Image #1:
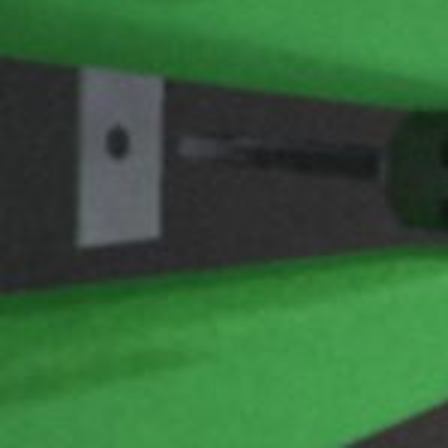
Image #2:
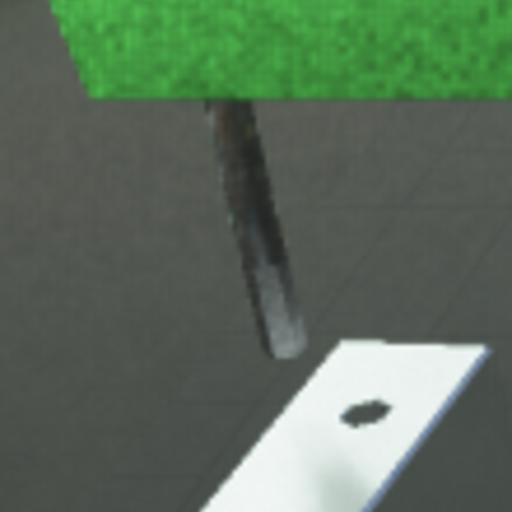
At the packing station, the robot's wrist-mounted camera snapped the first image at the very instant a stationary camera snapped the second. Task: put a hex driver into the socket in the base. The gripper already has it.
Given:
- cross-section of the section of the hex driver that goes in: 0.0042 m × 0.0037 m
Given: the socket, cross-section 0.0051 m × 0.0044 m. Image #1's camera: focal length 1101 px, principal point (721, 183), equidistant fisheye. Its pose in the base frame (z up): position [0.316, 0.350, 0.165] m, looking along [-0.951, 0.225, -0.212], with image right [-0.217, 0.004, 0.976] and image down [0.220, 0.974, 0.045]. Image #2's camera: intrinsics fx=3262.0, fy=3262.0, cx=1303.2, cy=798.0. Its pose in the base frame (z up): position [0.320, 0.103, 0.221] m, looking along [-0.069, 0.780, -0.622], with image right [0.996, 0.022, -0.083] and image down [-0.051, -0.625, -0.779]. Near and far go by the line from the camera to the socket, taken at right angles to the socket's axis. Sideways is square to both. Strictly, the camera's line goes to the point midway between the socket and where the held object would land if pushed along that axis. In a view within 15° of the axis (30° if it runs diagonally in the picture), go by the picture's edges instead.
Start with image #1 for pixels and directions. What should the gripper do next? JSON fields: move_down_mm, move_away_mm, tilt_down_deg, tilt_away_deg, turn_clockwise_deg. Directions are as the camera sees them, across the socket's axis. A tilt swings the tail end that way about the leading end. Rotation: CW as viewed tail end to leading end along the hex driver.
{"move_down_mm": 0.0, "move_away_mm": -6.7, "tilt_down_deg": -3, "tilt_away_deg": 3, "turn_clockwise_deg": -2}
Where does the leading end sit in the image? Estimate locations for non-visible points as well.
(187, 145)
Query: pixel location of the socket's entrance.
(119, 142)
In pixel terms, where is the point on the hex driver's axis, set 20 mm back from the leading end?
(302, 157)
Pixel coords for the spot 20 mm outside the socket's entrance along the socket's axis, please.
(234, 146)
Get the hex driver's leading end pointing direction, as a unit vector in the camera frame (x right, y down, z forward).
[-0.96, -0.09, 0.26]
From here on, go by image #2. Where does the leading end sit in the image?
(286, 350)
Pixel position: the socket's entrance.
(365, 412)
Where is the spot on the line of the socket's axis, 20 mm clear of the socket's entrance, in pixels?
(309, 231)
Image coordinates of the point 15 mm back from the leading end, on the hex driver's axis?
(252, 209)
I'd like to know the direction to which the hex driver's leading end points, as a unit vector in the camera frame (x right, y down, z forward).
[0.02, 0.80, 0.60]
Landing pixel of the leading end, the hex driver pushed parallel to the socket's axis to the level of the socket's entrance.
(304, 408)
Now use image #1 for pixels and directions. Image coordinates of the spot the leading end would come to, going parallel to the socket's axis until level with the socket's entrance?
(151, 143)
